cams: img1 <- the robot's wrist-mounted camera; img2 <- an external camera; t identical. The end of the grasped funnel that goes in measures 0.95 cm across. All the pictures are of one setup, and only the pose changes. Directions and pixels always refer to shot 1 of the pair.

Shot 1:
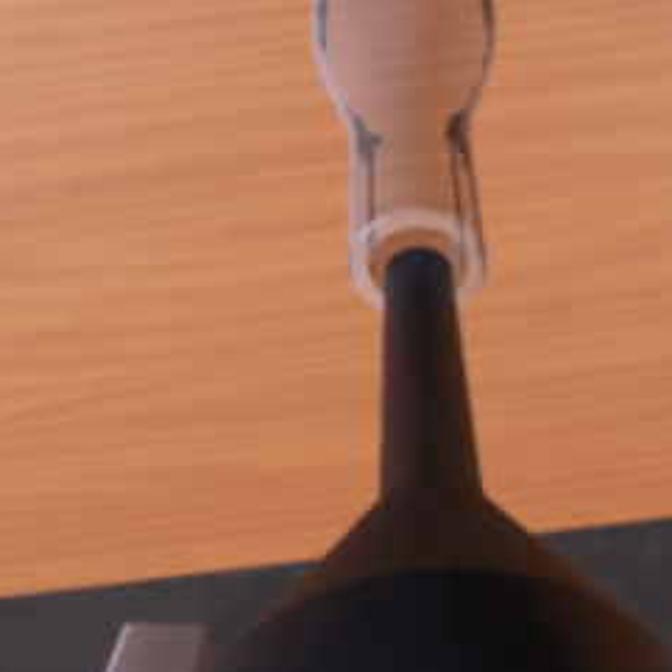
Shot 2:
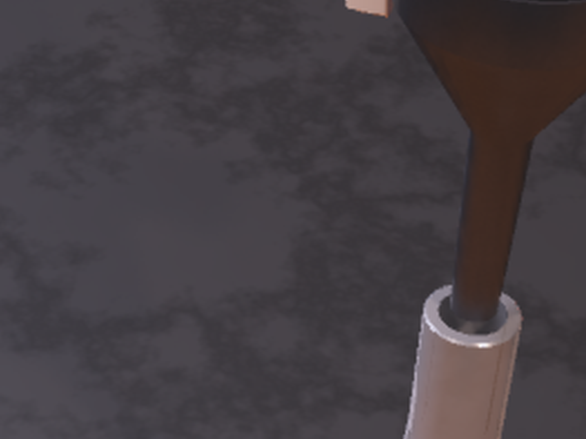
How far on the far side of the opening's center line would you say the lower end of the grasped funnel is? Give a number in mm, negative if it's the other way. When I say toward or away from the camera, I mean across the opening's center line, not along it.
0.0
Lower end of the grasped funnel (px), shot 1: (418, 274)
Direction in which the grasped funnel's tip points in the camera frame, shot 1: [0.00, -0.49, 0.87]

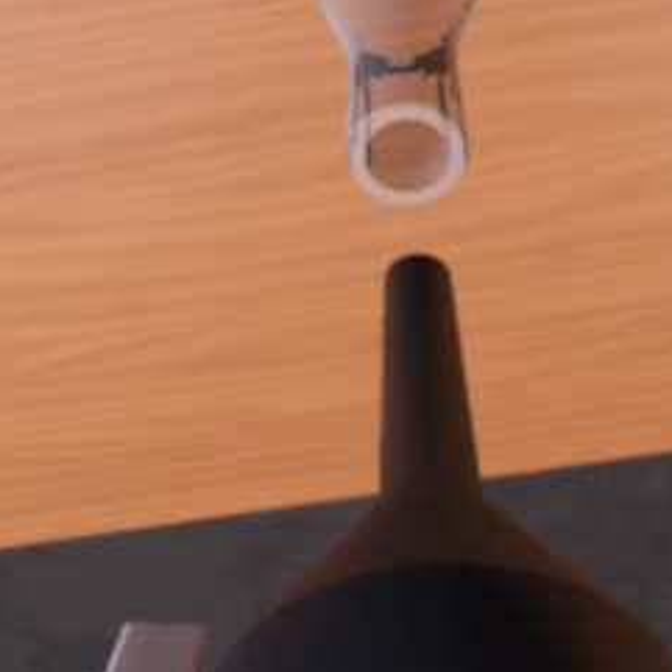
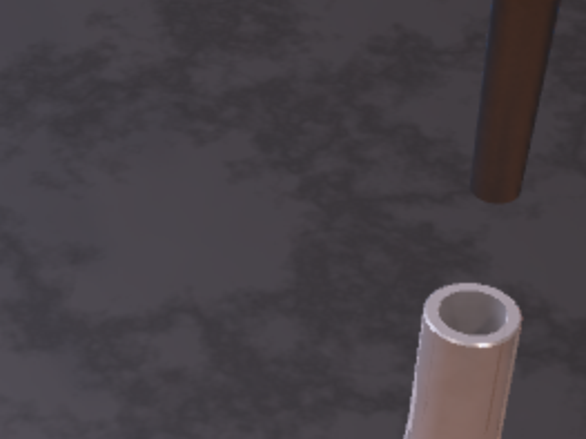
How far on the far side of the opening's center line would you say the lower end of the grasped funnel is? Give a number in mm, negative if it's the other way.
0.6
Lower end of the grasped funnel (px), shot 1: (417, 281)
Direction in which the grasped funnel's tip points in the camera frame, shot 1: [0.00, -0.48, 0.88]

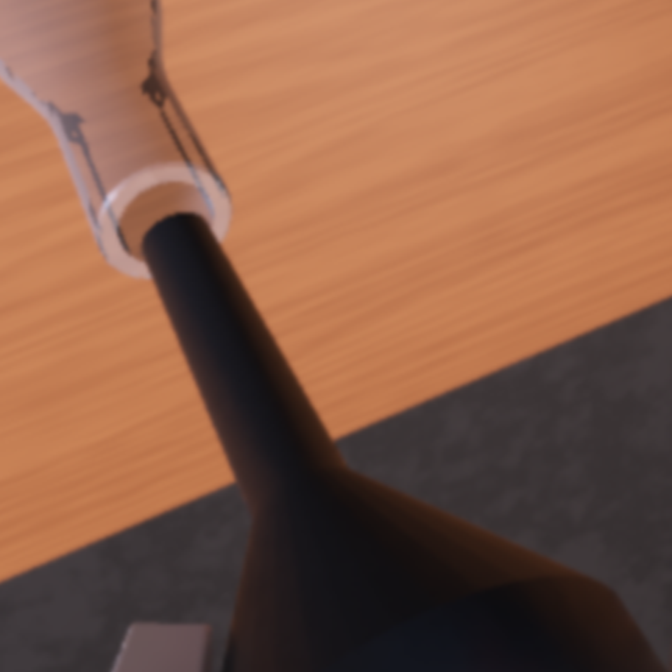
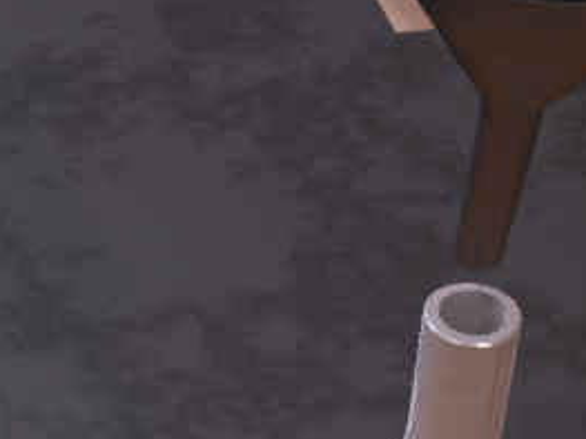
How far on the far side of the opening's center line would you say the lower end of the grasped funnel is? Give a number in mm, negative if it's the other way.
-4.2
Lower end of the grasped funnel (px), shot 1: (175, 239)
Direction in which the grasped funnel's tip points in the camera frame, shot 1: [-0.42, -0.59, 0.69]

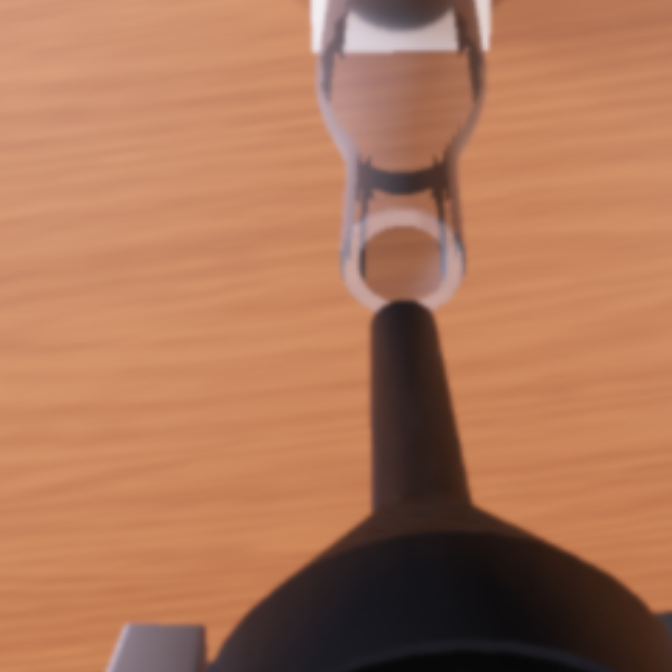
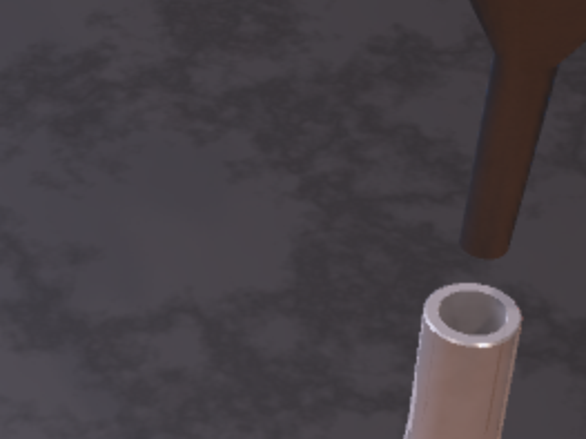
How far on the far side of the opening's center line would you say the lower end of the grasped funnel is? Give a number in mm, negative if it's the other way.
0.0
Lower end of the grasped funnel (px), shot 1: (403, 328)
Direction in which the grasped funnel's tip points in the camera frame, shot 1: [-0.03, -0.36, 0.93]

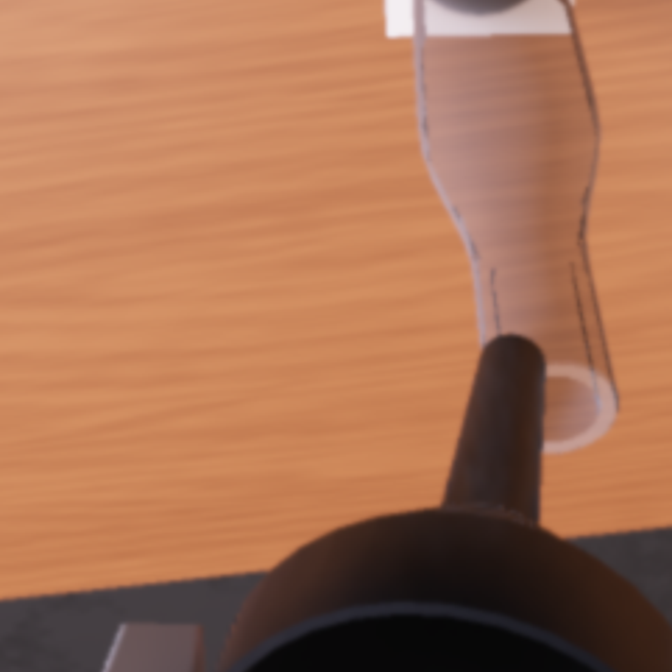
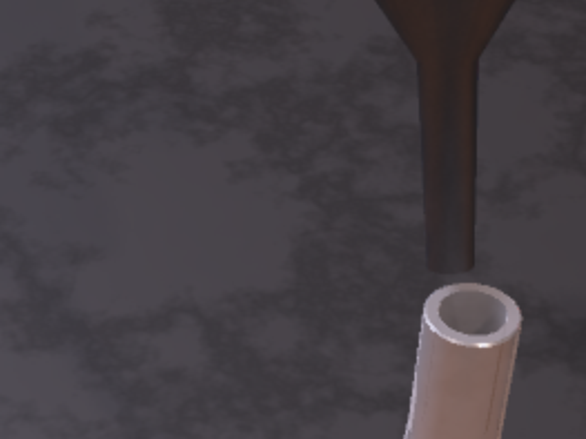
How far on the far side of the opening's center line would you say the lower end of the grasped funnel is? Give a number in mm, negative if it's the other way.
-9.6
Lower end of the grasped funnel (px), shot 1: (512, 364)
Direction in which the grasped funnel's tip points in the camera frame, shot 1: [0.18, -0.28, 0.94]
